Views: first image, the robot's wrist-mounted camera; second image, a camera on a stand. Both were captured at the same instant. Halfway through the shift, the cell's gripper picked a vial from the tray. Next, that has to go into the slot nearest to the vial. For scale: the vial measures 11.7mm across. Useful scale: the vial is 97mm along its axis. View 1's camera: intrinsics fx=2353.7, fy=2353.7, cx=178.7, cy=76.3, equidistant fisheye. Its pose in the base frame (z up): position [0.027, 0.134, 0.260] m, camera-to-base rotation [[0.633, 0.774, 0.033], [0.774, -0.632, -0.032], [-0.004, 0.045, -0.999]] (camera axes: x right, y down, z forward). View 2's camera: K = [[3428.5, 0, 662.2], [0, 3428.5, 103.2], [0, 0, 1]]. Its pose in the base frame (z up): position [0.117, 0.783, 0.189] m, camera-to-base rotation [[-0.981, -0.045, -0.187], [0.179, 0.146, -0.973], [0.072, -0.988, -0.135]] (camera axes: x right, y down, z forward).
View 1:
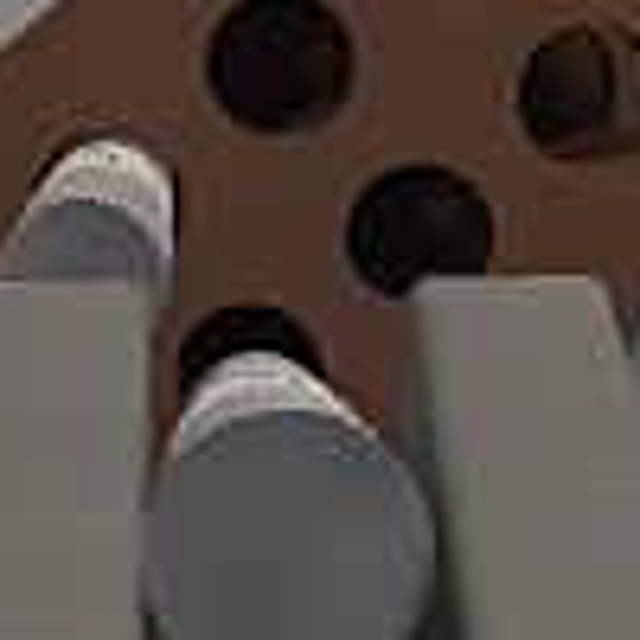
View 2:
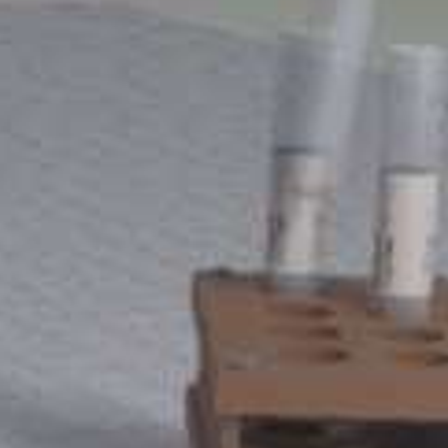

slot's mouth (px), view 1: [248, 376]
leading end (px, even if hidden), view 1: [256, 423]
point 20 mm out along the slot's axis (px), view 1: [254, 417]
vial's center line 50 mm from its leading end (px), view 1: [267, 469]
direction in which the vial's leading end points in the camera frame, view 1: [0.02, 0.09, 1.00]
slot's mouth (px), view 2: [299, 311]
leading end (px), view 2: [305, 198]
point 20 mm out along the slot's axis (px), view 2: [305, 211]
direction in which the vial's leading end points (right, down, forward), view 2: [-0.20, 0.96, 0.18]
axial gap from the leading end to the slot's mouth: 23 mm
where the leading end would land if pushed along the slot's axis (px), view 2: [299, 311]
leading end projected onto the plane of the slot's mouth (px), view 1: [249, 375]

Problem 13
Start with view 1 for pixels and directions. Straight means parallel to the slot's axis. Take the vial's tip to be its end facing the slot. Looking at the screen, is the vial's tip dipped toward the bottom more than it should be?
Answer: Yes

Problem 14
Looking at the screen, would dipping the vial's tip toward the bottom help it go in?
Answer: No

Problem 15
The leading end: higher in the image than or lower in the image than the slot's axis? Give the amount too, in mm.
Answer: 0 mm

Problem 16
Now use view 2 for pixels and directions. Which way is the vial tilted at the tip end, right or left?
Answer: Left

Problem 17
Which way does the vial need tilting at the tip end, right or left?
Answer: Right

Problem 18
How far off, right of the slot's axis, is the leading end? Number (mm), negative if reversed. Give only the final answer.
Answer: 0
